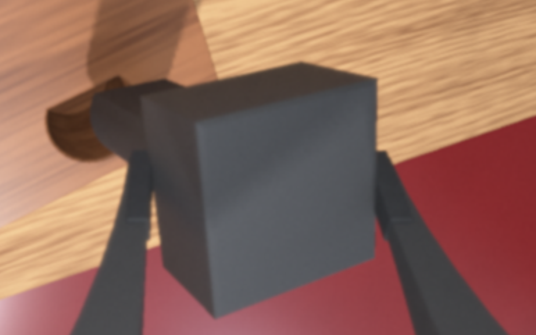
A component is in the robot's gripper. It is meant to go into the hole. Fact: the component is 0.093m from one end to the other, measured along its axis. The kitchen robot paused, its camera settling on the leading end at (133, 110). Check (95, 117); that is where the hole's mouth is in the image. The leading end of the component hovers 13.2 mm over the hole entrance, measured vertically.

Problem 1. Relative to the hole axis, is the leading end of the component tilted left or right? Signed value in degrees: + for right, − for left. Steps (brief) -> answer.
Leading end at (133, 110)
50 mm back along its center line: (202, 148)
If it were straight, that would be at (188, 179)
The difference has a component of 15.4 px right
At about 3.49 px/mm, that's 15.4 / 3.49 = 4.4 mm
Its rear end leans asin(4.4 / 50) = 5° that way, so its leading end points left
So: -5
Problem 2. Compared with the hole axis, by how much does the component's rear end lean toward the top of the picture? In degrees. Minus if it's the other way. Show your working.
Leading end at (133, 110)
50 mm back along its center line: (202, 148)
If it were straight, that would be at (188, 179)
The difference has a component of 27.3 px toward the top of the picture
At about 3.27 px/mm, that's 27.3 / 3.27 = 8.3 mm
Its rear end leans asin(8.3 / 50) = 10° that way, so its leading end points toward the bottom of the picture
So: 10
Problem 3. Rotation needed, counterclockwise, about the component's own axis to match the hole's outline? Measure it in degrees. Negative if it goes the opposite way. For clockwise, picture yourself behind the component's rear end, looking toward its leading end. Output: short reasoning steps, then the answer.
Across its leading end, its midline runs from (128, 75) to (138, 144)
Matched to the hole, that would run from (119, 79) to (147, 140)
So it's rolled about 17° clockwise
So: 17
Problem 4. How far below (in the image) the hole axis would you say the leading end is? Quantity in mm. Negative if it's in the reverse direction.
-6.4
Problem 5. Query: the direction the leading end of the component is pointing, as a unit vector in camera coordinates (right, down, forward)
[-0.43, -0.29, 0.85]
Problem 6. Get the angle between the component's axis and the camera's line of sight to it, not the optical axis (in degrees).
25°
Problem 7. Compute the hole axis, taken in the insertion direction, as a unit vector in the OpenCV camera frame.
[-0.36, -0.46, 0.81]
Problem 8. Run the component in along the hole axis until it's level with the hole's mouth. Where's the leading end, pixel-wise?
(122, 96)
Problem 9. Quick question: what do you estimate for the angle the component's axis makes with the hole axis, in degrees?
11°
